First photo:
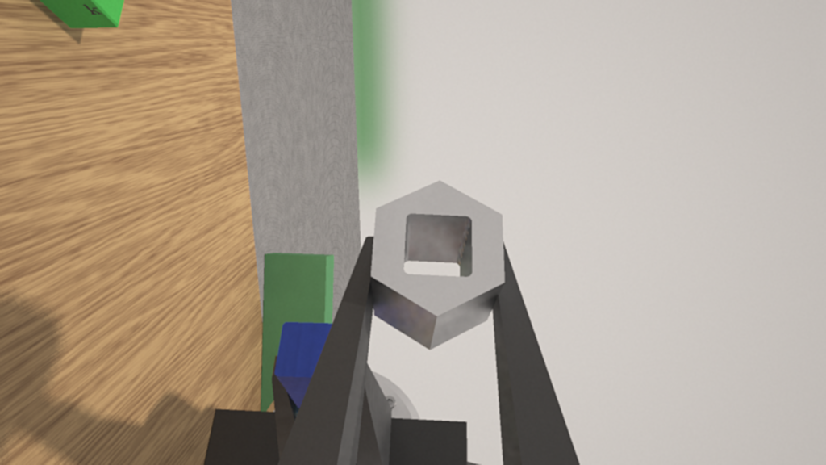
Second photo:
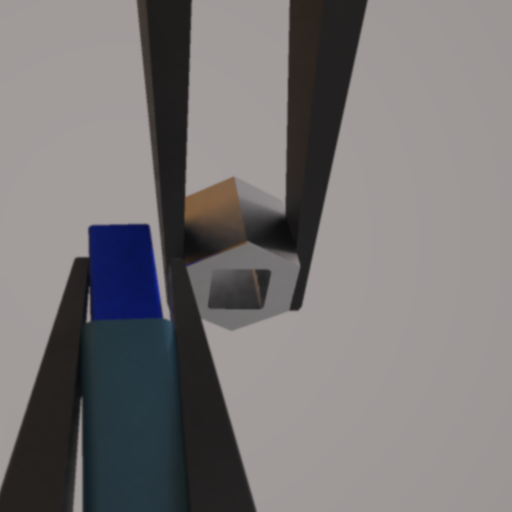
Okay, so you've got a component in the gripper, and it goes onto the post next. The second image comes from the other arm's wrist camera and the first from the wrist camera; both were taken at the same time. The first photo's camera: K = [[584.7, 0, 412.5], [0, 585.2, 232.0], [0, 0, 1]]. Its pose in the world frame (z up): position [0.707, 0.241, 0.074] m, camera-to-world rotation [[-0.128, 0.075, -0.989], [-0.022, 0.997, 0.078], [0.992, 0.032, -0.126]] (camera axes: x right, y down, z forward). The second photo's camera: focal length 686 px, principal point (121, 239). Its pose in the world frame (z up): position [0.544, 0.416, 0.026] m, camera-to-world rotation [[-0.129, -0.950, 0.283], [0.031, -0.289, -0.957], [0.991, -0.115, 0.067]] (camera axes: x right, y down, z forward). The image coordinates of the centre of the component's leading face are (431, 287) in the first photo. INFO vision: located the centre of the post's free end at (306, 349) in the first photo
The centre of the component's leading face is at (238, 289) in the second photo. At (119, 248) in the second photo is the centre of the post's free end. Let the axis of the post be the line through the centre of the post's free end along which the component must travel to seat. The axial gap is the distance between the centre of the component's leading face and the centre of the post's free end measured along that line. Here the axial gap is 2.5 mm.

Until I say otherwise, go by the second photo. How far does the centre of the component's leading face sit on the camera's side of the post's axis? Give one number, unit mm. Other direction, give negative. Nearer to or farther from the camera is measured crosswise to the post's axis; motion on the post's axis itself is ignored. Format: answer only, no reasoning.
-19.9
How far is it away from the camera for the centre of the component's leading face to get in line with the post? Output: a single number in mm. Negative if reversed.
-19.9
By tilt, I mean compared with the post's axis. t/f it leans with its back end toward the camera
true
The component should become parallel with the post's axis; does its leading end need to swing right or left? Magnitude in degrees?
4.1° right
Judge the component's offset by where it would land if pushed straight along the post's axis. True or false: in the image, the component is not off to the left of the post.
True
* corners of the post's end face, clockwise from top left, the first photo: (283, 321), (338, 323), (332, 378), (274, 376)
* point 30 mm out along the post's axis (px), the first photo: (277, 289)
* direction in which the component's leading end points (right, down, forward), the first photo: [-0.03, 0.45, 0.89]
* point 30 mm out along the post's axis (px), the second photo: (112, 173)
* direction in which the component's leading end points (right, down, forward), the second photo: [0.00, 0.67, -0.74]
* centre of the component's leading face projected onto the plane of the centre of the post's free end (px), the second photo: (240, 297)
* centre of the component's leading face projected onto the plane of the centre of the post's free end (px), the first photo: (431, 292)
